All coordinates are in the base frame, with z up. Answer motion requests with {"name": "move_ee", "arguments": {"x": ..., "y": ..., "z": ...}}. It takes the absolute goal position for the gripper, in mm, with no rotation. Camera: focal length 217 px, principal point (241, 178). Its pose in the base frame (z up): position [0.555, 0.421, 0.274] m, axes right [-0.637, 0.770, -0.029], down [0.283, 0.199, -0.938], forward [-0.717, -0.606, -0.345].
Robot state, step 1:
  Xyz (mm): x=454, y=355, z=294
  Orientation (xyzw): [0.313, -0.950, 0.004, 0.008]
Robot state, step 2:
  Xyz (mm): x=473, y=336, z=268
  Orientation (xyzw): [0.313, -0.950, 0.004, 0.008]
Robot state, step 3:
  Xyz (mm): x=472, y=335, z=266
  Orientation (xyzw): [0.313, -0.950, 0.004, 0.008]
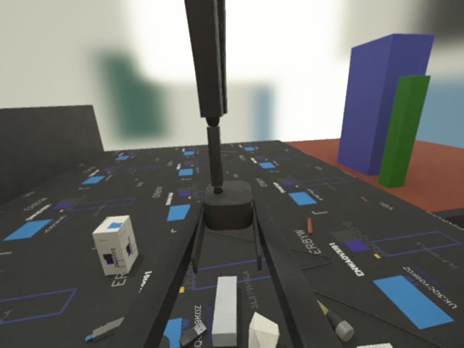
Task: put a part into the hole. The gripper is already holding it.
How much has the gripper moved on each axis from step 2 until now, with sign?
x=-1, y=-1, z=-2
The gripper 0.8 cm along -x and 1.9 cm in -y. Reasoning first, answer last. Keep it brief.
Now at x=472, y=335, z=266
Move by x=-8, y=-19, z=0
x: 472 - 8 = 464
y: 335 - 19 = 316
z: 266 + 0 = 266
=> {"name": "move_ee", "arguments": {"x": 464, "y": 316, "z": 266}}
